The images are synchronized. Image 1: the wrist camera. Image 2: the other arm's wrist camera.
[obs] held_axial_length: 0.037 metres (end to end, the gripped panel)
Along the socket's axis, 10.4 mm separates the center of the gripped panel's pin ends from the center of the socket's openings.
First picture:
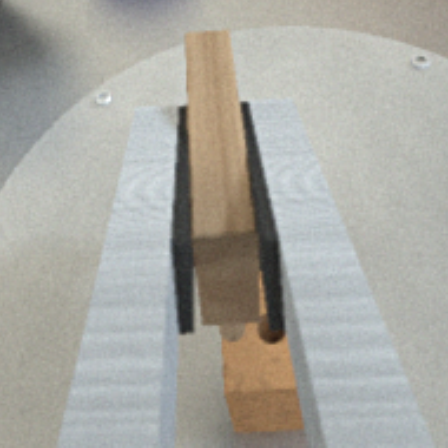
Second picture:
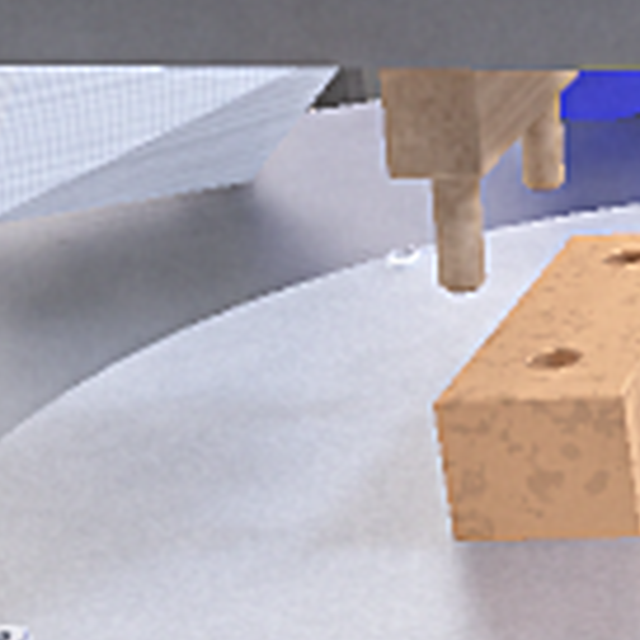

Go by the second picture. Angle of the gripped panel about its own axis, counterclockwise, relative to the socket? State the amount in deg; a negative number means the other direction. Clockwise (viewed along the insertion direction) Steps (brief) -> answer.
Across its bottom, its midline runs from [486, 232] to [527, 233]
Matched to the socket, that would run from [486, 232] to [526, 233]
So it's rolled about 1° counterclockwise
Final answer: 1
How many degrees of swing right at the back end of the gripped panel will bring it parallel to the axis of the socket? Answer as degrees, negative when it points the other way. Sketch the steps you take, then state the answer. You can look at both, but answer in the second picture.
Bottom at [506, 232]
10 mm back along its center line: [500, 144]
If it were straight, that would be at [493, 144]
The difference has a component of 7.0 px right
At about 9.37 px/mm, that's 7.0 / 9.37 = 0.7 mm
Its back end leans asin(0.7 / 10) = 4° that way, so its bottom points left
Final answer: -4
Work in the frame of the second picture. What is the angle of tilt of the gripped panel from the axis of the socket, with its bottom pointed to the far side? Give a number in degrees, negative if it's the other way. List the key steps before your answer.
Bottom at [506, 232]
10 mm back along its center line: [500, 144]
If it were straight, that would be at [493, 144]
The difference has a component of 1.1 px to the near side
At about 2.19 px/mm, that's 1.1 / 2.19 = 0.5 mm
Its back end leans asin(0.5 / 10) = 3° that way, so its bottom points to the far side
Final answer: 3
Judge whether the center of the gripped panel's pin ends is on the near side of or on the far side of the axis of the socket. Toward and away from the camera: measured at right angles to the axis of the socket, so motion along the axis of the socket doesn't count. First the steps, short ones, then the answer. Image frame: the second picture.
The second picture: bottom at [506, 232], socket at [592, 304]
The first picture: bottom at [224, 240], socket at [260, 245]
Let g be the gap along the axis, d the offset away from the second picture's camera, and s the offset to the right in the second picture
s ≈ -8.2 mm
In the second picture it looks 9.0 mm out along the axis: 0.95 g + 0.32 d + 0.01 s = 9.0
In the first picture it looks 1.7 mm out along the axis: 0.54 g + 0.81 d + 0.22 s = 1.7
Solving: g = 10.4 mm, d = -2.6 mm
Final answer: near side
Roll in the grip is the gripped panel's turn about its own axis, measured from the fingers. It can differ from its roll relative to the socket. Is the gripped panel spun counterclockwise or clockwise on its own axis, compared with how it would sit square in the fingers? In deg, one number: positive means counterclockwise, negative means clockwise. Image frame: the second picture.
0
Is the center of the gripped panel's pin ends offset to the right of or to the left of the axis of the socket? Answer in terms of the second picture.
left
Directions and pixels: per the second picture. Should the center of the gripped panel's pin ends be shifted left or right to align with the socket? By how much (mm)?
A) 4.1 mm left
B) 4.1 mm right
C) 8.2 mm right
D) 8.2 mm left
C
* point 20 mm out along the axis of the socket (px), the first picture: [250, 183]
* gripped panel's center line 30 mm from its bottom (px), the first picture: [216, 138]
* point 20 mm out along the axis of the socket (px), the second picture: [568, 131]
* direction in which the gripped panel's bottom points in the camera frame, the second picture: [0.03, 0.97, 0.23]
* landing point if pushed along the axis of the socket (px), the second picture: [519, 323]
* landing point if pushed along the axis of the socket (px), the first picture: [230, 271]
